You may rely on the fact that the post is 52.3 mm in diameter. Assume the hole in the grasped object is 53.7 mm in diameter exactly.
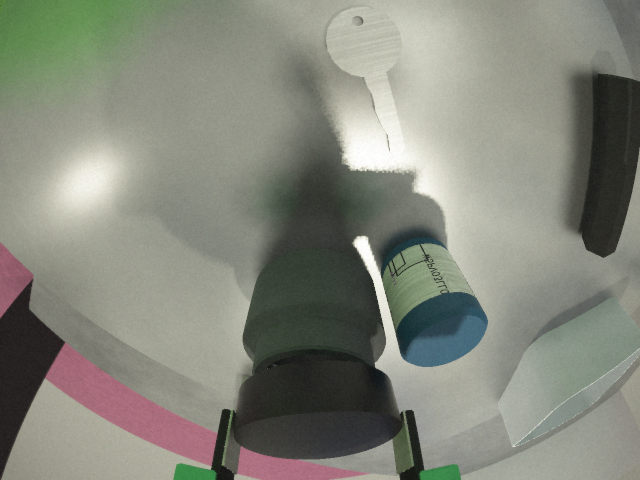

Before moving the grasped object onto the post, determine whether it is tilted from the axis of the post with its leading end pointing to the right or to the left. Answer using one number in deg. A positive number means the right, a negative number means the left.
-4

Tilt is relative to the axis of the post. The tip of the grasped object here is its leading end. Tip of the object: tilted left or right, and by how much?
Left by 4°

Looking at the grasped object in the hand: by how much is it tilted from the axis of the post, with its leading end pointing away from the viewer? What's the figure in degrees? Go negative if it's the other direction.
+1

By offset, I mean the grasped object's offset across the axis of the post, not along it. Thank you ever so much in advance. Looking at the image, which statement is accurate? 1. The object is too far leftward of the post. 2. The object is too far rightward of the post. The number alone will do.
2

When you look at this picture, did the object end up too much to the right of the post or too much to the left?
right

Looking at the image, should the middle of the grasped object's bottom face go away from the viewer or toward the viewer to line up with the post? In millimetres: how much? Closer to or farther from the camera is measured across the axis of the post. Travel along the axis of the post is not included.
away, 7 mm

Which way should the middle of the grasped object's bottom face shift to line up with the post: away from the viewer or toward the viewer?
away
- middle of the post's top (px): x=313, y=381
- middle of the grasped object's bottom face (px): x=315, y=400
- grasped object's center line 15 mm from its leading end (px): x=318, y=436
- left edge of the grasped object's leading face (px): x=239, y=400
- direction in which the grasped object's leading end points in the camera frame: [-0.06, -0.52, 0.85]
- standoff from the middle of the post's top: 12 mm
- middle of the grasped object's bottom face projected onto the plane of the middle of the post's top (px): x=315, y=373
